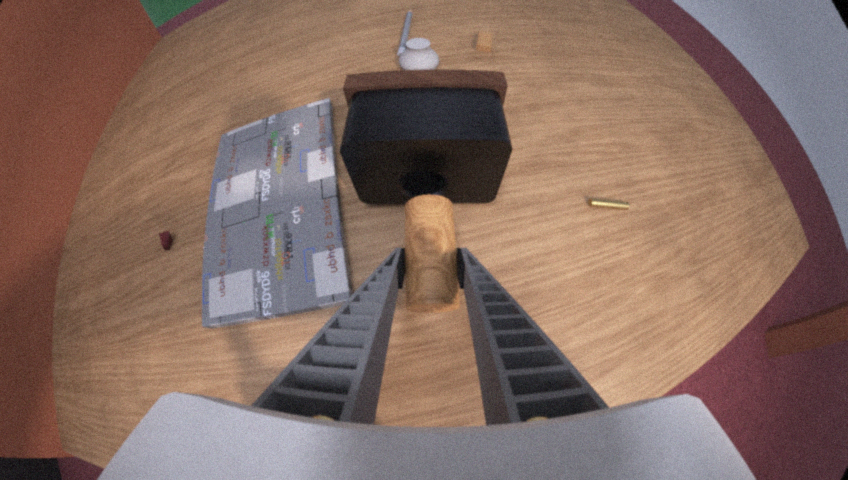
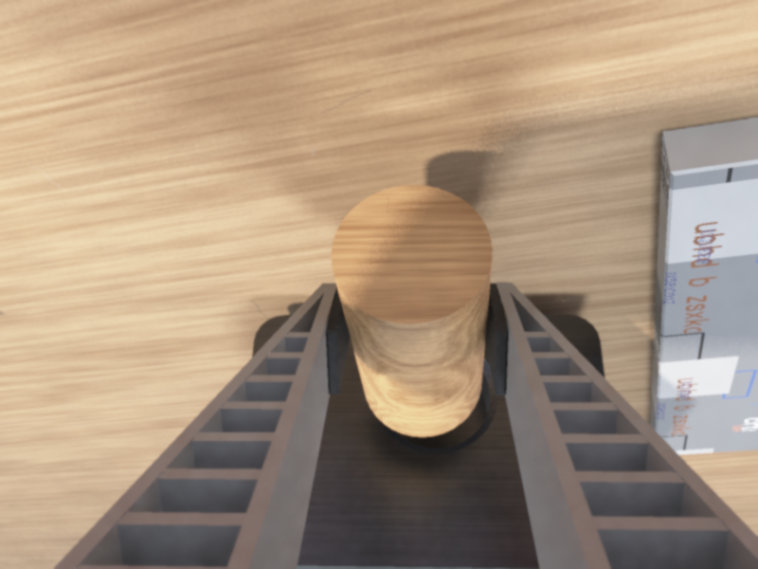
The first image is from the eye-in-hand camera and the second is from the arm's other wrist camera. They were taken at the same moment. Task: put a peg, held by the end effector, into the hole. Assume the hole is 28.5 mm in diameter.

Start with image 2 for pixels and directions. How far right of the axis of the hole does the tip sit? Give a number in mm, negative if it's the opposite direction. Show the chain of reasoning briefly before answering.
Tip at (422, 379), hole at (435, 392)
Gap along the axis ≈ 17.4 mm
Pushed straight in, it lands at (422, 405)
Its miss has a component of 13.2 px left
Scale that way ≈ 3.87 px/mm
Offset = 13.2 / 3.87 = 3.4 mm
=> -3.4
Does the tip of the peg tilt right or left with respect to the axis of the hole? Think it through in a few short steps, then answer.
Tip at (422, 379)
50 mm back along its center line: (413, 277)
If it were straight, that would be at (423, 277)
The difference has a component of 9.8 px left
At about 5.42 px/mm, that's 9.8 / 5.42 = 1.8 mm
Its tail end leans asin(1.8 / 50) = 2° that way, so its tip points right
=> Right
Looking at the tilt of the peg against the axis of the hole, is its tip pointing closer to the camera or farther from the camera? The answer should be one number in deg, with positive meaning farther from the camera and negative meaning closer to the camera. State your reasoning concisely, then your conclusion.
If it were straight, the peg would be seen about 22° from end-on
It's seen about 22° from end-on
Its tail end leans 22 - 22 = 0°
=> 0
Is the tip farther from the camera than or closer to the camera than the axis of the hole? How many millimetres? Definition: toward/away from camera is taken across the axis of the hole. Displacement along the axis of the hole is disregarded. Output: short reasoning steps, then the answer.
Image 2: tip at (422, 379), hole at (435, 392)
Image 1: tip at (428, 207), hole at (422, 185)
Let g be the gap along the axis, d the offset away from image 2's camera, and s the offset to the right in image 2
s ≈ -3.4 mm
In image 2 it looks 2.9 mm out along the axis: 0.36 g + 0.93 d + 0.02 s = 2.9
In image 1 it looks 12.7 mm out along the axis: 0.84 g + 0.55 d - 0.01 s = 12.7
Solving: g = 17.4 mm, d = -3.5 mm
=> Closer, 3.5 mm
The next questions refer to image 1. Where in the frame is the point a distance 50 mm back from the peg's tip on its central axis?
(432, 290)
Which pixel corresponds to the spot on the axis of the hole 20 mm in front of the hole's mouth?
(422, 213)
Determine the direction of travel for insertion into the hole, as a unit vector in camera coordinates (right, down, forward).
[0.01, -0.93, 0.36]
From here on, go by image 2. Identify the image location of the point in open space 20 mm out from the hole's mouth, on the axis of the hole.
(437, 362)
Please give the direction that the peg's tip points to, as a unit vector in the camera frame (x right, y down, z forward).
[0.08, 0.48, 0.87]
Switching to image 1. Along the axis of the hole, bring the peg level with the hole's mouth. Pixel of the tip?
(428, 182)
